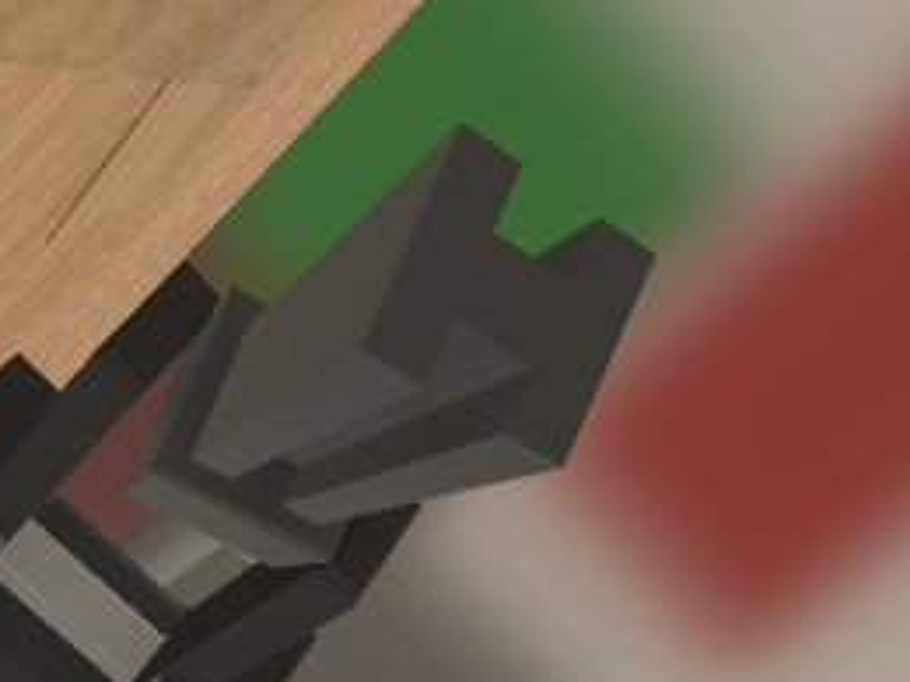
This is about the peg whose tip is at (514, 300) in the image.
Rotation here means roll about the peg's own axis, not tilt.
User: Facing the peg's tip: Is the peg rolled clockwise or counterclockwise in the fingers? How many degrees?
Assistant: counterclockwise, 18°
